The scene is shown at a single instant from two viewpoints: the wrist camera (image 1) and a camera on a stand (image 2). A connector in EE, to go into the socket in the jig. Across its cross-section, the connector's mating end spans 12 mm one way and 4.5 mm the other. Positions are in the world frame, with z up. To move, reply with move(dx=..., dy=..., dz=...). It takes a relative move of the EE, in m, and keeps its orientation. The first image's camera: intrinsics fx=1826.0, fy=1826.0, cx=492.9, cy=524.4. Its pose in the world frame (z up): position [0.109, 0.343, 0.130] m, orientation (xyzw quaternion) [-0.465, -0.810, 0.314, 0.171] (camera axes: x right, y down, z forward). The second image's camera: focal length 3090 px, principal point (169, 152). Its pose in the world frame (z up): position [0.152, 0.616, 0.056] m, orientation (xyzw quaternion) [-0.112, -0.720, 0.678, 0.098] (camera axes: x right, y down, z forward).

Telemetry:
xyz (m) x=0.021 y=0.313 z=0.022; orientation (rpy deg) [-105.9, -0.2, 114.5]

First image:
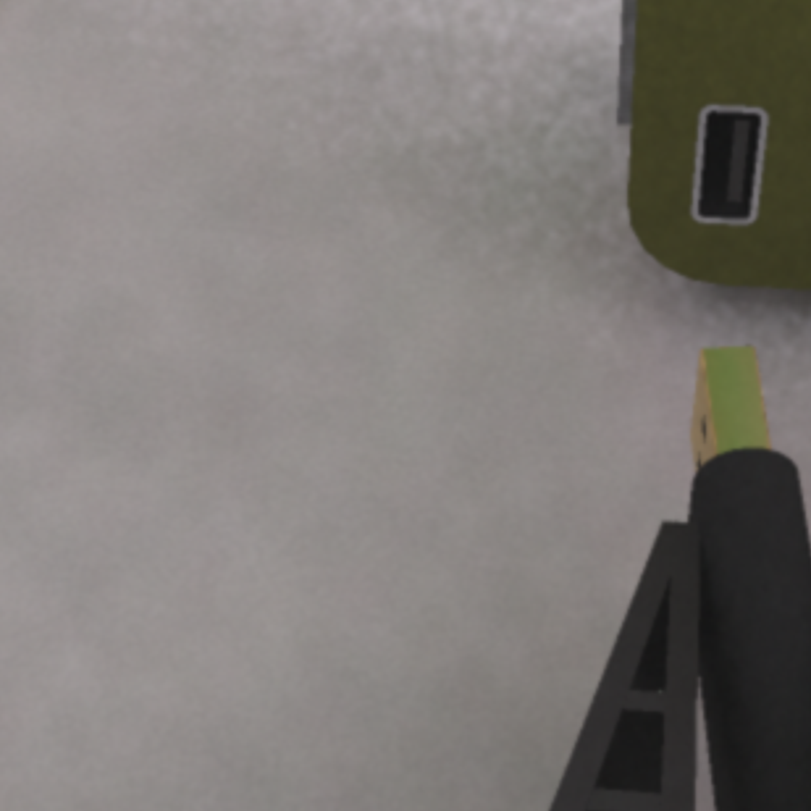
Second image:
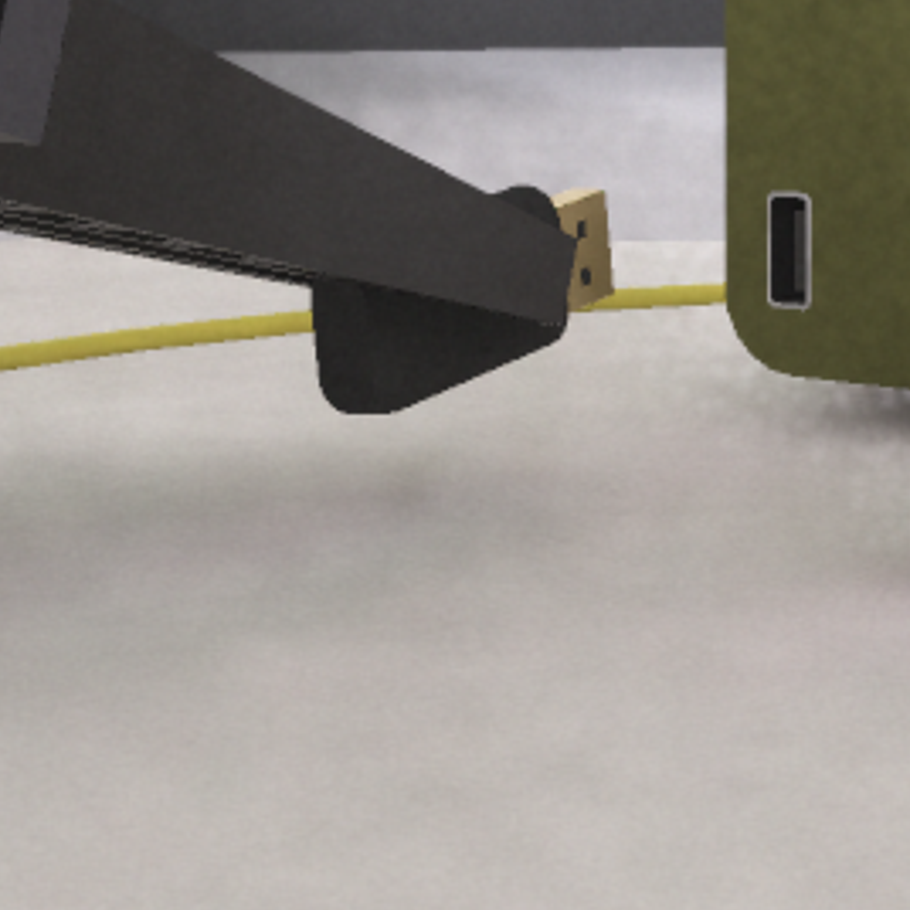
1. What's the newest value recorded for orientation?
[-105.9, -0.2, 114.5]

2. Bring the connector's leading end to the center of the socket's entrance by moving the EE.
move(dx=-0.032, dy=-0.014, dz=-0.003)
